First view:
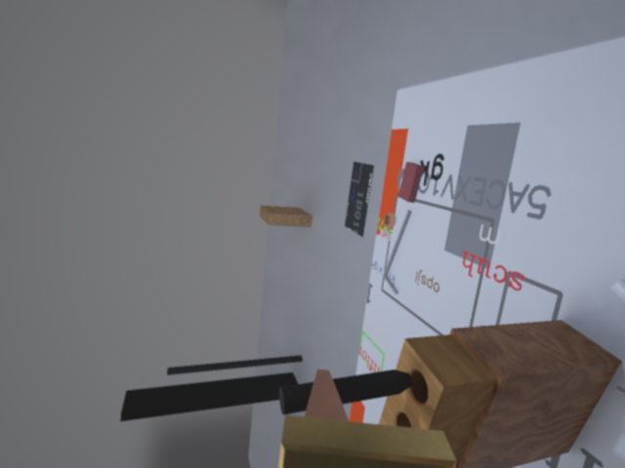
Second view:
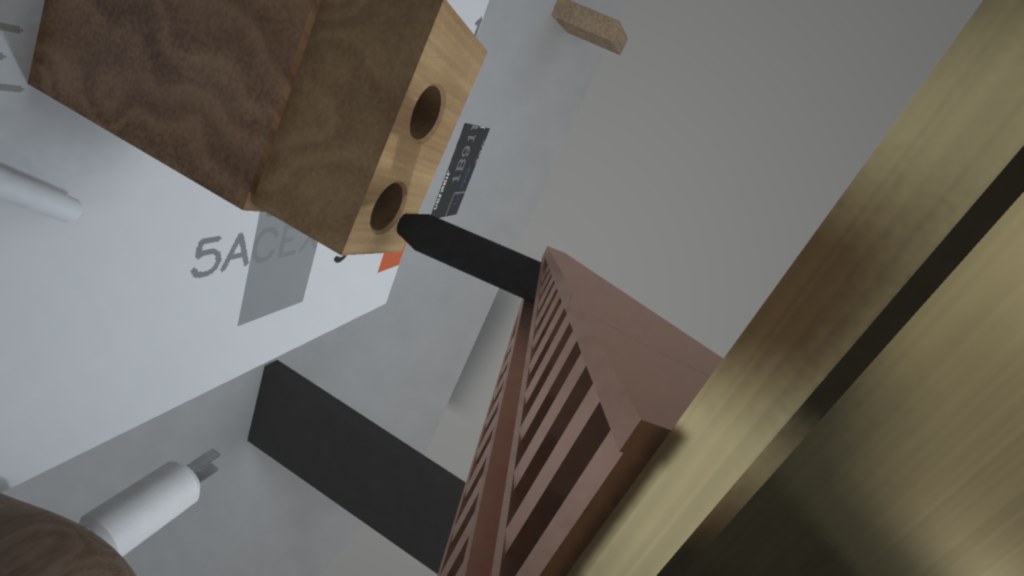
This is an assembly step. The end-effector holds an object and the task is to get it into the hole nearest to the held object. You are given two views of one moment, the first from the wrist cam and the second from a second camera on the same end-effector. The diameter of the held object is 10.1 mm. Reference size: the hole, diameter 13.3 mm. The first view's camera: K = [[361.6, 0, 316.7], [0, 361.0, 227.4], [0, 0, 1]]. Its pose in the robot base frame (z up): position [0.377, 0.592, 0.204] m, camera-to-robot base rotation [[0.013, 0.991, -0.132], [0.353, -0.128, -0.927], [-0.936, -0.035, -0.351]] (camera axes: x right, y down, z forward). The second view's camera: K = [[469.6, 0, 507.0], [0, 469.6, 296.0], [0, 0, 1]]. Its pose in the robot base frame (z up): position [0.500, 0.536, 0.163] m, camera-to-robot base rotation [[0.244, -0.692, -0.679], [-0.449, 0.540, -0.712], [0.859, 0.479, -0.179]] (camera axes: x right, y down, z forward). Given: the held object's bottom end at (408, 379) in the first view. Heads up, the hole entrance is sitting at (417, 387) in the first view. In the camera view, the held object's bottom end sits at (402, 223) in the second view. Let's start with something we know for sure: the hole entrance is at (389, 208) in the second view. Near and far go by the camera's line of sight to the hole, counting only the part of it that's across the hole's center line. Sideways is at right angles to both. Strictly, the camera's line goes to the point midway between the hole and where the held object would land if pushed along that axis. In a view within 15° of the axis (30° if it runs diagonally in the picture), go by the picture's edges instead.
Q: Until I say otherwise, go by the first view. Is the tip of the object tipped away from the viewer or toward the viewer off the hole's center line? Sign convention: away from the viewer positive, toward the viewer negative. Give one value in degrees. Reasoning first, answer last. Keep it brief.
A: Tip at (408, 379)
50 mm back along its center line: (297, 398)
If it were straight, that would be at (299, 394)
The difference has a component of 3.1 px away from the viewer
At about 0.74 px/mm, that's 3.1 / 0.74 = 4.2 mm
Its rear end leans asin(4.2 / 50) = 5° that way, so its tip points toward the viewer
So: -5
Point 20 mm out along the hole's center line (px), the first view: (377, 392)
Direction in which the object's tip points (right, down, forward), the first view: [0.96, -0.03, 0.29]
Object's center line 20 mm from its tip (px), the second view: (470, 253)
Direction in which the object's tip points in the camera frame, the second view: [-0.90, -0.40, 0.16]
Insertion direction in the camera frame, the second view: [-0.86, -0.48, 0.18]
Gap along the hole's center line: 3.7 mm
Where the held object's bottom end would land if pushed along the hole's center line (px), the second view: (391, 217)
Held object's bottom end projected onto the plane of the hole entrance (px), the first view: (415, 378)
